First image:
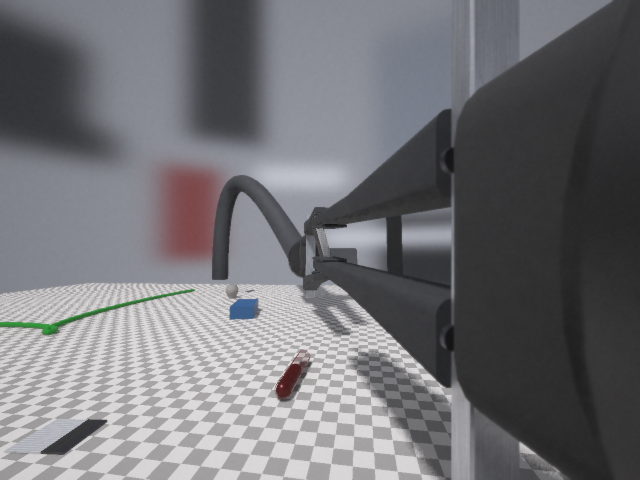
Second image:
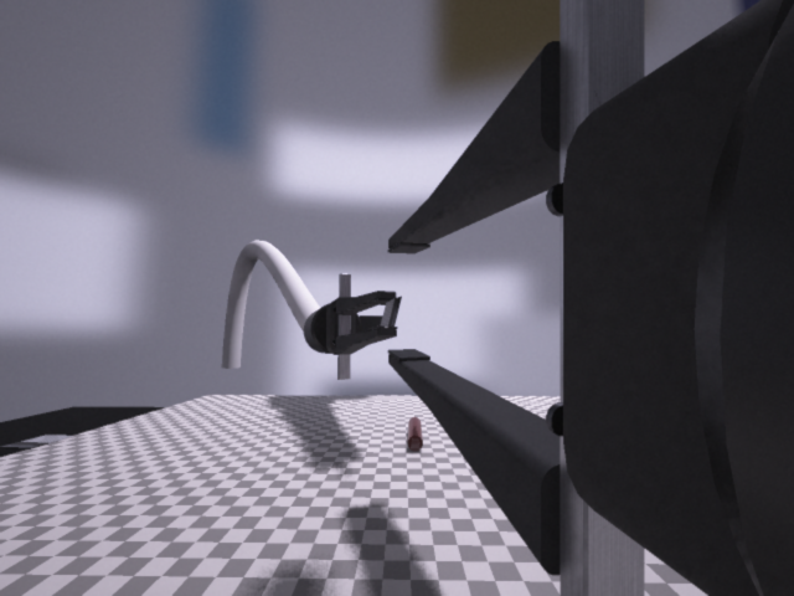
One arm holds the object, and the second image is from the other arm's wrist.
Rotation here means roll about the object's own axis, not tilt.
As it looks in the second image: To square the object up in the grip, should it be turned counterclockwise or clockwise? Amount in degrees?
16 degrees counterclockwise
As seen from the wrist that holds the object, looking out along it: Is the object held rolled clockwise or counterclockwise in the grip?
Counterclockwise
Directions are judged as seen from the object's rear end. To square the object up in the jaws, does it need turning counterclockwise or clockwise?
Clockwise
